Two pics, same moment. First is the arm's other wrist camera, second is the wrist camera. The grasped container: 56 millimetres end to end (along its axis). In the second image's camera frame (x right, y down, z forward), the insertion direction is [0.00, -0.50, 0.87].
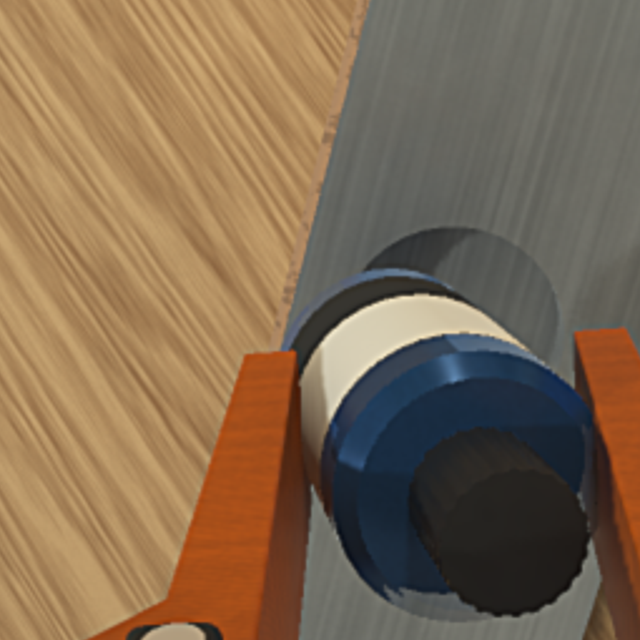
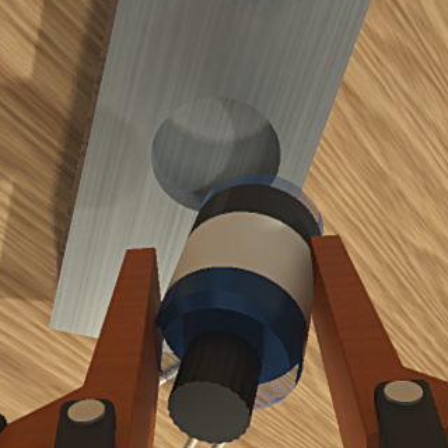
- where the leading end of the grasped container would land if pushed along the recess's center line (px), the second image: (254, 166)
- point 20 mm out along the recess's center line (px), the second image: (217, 198)
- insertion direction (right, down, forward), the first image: [0.02, -0.22, 0.97]
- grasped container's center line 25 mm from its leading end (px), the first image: (430, 435)
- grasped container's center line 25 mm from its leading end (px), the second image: (241, 294)
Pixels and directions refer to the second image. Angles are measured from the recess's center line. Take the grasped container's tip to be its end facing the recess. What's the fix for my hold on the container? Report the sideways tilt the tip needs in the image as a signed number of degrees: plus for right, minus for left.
-12°
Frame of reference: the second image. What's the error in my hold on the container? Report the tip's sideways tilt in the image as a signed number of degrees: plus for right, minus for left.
12°
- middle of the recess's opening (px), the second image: (215, 157)
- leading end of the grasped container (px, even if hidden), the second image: (261, 223)
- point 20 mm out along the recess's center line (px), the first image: (456, 378)
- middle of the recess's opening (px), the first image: (452, 336)
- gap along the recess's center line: 26.3 mm
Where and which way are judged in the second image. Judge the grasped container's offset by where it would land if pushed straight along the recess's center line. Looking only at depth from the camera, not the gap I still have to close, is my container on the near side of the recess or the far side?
It's on the far side.
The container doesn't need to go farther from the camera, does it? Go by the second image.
No, it doesn't.
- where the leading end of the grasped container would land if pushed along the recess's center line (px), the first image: (385, 319)
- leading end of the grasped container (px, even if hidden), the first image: (382, 373)
